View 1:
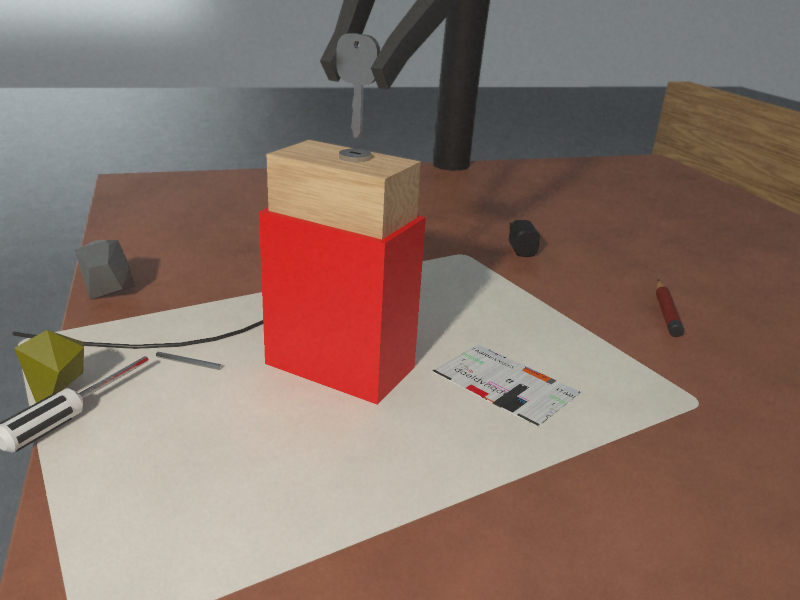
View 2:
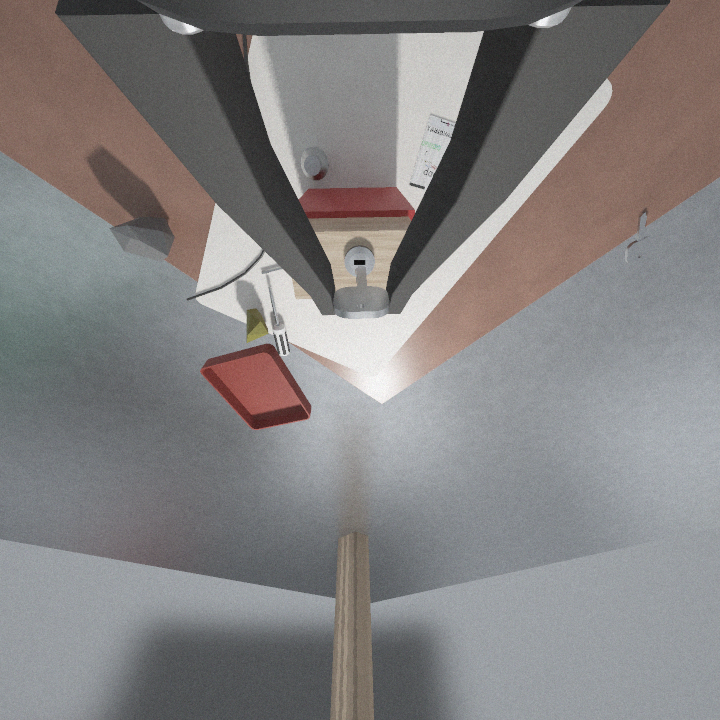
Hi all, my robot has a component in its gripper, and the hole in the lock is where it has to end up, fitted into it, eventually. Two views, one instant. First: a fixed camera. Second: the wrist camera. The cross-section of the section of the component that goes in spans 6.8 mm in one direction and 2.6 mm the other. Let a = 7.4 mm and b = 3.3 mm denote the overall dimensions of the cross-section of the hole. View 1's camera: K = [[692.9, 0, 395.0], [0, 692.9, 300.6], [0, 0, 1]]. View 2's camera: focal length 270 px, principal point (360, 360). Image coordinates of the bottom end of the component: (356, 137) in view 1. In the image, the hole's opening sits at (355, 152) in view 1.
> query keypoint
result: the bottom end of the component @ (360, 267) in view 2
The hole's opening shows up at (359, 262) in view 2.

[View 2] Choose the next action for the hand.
It's lined up and straight, so slide it straight in.
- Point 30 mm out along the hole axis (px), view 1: (356, 101)
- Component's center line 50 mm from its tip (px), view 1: (358, 48)
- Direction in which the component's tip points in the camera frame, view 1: [-0.05, 0.89, 0.45]
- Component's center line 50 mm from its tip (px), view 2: (361, 307)
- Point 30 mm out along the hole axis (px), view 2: (360, 281)
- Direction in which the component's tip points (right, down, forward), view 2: [-0.01, -0.64, 0.77]
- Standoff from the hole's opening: 9 mm
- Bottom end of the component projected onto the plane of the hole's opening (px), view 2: (359, 262)
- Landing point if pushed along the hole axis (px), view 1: (355, 152)
